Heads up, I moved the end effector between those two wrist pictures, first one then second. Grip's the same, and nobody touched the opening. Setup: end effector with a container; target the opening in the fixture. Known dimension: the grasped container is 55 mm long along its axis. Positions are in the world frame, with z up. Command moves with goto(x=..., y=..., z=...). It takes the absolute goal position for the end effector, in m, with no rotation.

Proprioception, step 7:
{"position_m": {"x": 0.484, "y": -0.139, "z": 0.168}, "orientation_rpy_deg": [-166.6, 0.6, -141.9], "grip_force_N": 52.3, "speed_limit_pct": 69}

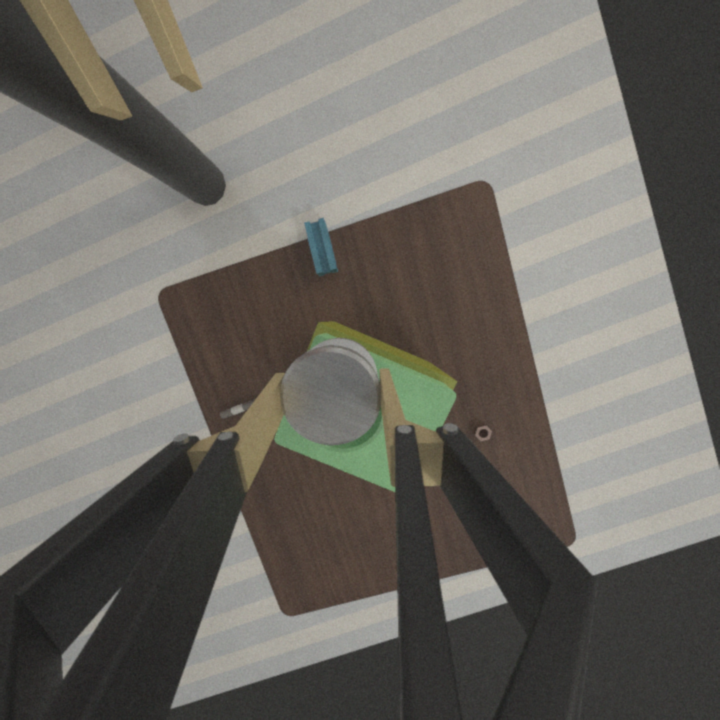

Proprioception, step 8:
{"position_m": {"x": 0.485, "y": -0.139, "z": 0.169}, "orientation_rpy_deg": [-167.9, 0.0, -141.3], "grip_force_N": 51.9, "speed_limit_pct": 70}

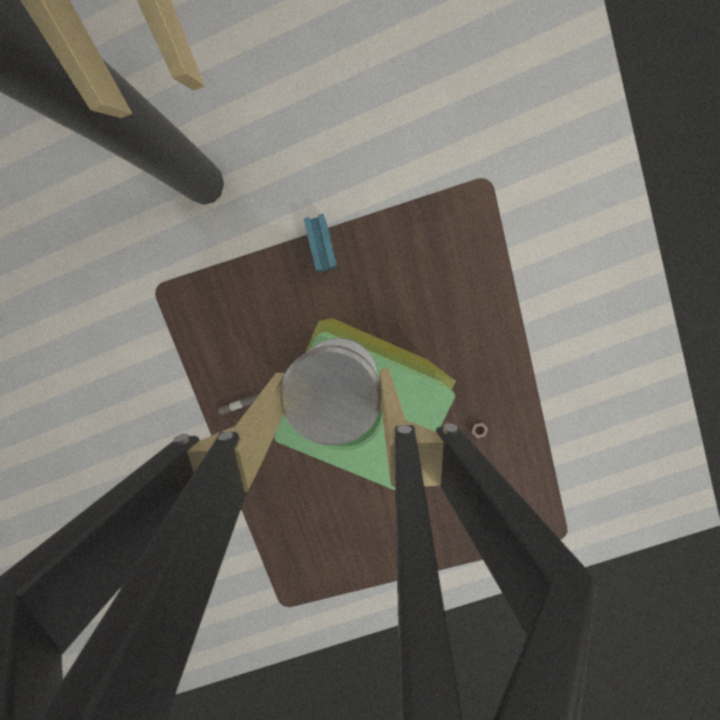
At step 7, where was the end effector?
{"x": 0.484, "y": -0.139, "z": 0.168}
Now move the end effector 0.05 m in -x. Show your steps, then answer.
Now at {"x": 0.485, "y": -0.139, "z": 0.169}
Move by {"x": -0.050, "y": 0.000, "z": 0.000}
x: 0.485 - 0.050 = 0.435
y: -0.139 + 0.000 = -0.139
z: 0.169 + 0.000 = 0.169
Answer: goto(x=0.435, y=-0.139, z=0.169)
